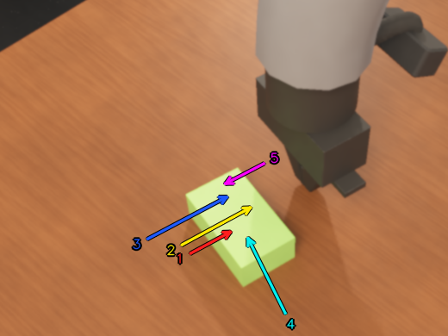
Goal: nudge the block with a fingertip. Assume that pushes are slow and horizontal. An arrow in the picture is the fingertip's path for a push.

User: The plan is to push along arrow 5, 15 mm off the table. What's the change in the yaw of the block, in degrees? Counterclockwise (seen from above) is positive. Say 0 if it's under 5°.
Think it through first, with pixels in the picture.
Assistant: The push goes from [263, 163] to [225, 183].
In the picture, it goes mostly left.
The center of mass is at [240, 225].
The push's line passes above the center of mass.
Pushing left, above the center of mass, turns it counterclockwise.
Answer: 19
